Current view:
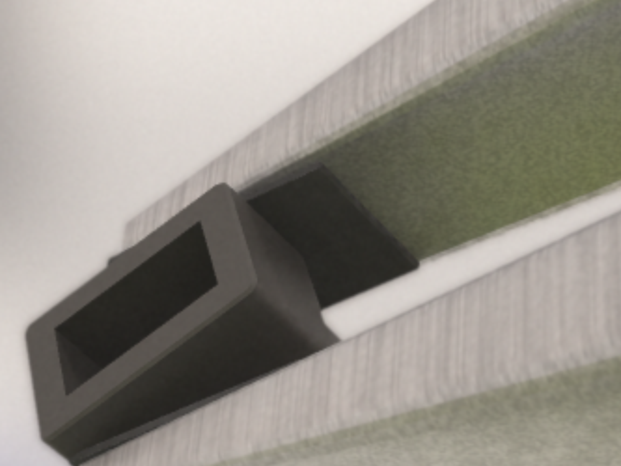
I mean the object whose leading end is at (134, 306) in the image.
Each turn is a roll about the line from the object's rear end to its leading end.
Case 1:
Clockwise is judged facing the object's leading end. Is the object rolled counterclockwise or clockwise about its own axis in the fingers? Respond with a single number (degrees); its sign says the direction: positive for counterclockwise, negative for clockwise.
19
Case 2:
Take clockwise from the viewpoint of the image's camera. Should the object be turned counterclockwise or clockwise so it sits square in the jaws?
clockwise
